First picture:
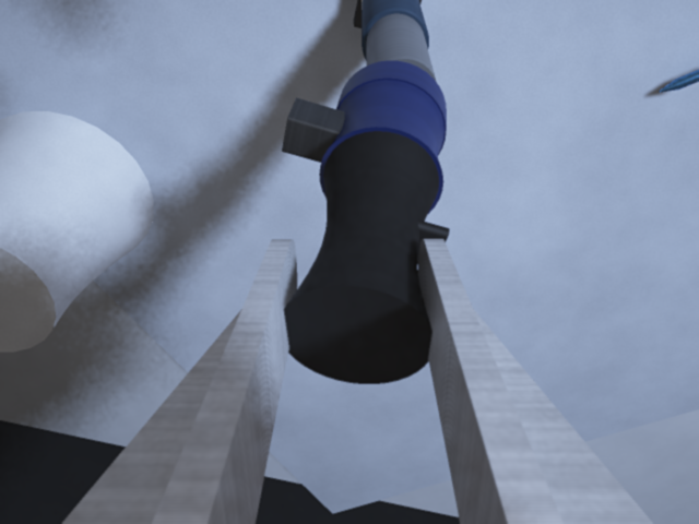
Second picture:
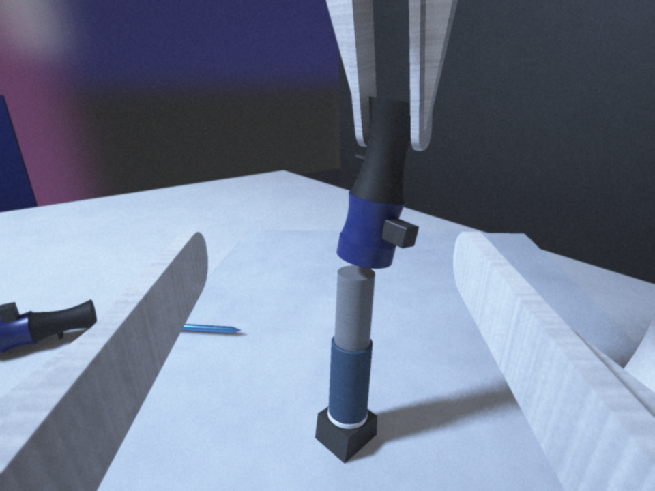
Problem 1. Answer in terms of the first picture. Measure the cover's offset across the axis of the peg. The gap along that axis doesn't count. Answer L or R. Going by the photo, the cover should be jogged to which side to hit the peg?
R
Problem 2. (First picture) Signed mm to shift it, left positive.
-3.1 mm
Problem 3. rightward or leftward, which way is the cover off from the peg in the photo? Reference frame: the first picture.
leftward
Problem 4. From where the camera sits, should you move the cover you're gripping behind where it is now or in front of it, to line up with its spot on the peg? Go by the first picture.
In front
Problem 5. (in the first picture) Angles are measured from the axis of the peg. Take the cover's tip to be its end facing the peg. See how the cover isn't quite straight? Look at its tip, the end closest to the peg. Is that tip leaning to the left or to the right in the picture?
Right
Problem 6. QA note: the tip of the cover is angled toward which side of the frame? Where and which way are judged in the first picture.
Right
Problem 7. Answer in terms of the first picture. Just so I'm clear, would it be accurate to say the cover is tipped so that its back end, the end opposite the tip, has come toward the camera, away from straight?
No
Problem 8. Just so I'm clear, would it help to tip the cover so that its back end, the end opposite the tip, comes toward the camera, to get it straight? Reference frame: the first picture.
Yes
